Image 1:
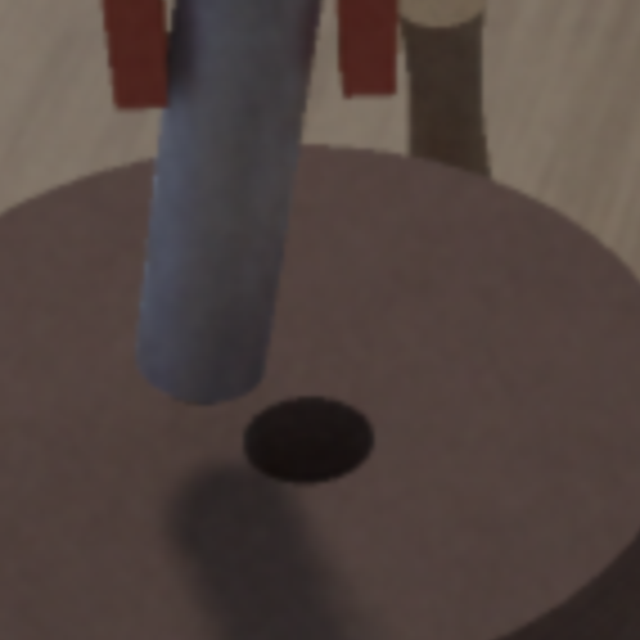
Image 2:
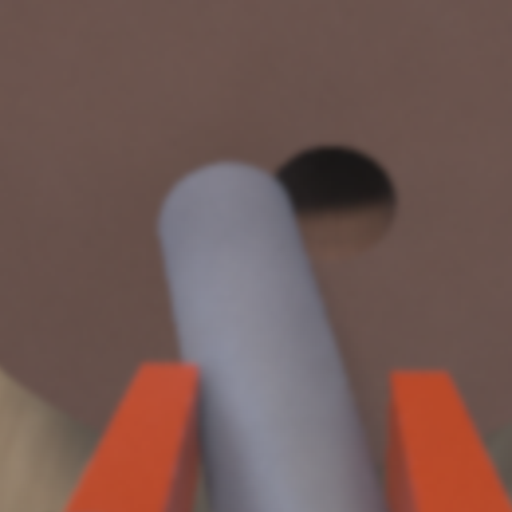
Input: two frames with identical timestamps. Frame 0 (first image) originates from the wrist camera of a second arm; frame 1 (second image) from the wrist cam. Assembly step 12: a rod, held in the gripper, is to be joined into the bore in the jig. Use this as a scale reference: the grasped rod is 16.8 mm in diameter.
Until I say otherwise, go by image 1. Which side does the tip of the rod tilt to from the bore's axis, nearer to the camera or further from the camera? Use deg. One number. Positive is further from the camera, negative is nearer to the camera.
-1
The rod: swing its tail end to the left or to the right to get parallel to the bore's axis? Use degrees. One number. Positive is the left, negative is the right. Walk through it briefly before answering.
Tip at [198, 373]
50 mm back along its center line: [244, 30]
If it were straight, that would be at [169, 31]
The difference has a component of 74.5 px to the right
At about 8.75 px/mm, that's 74.5 / 8.75 = 8.5 mm
Its tail end leans asin(8.5 / 50) = 10° that way, so its tip points to the left
=> 10
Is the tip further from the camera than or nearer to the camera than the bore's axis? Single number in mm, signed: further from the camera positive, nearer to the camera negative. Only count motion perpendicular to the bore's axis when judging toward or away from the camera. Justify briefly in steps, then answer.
Image 1: tip at [198, 373], bore at [308, 439]
Image 2: tip at [224, 215], bore at [330, 203]
Let g be the gap along the axis, d the offset away from image 1's camera, and s the offset to the right in image 1
s ≈ -13.6 mm
In image 1 it looks 9.2 mm out along the axis: 0.76 g + 0.65 d + 0.02 s = 9.2
In image 2 it looks 1.3 mm out along the axis: 0.49 g - 0.87 d + 0.02 s = 1.3
Solving: g = 9.5 mm, d = 3.5 mm
=> 3.5
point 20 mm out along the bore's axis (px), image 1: [302, 317]
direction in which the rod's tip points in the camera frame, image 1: [-0.13, 0.69, 0.71]
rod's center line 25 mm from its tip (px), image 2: [250, 320]
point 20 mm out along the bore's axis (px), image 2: [331, 283]
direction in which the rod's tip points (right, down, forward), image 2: [-0.11, -0.51, 0.85]
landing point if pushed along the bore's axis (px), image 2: [227, 179]
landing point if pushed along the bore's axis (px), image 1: [203, 429]
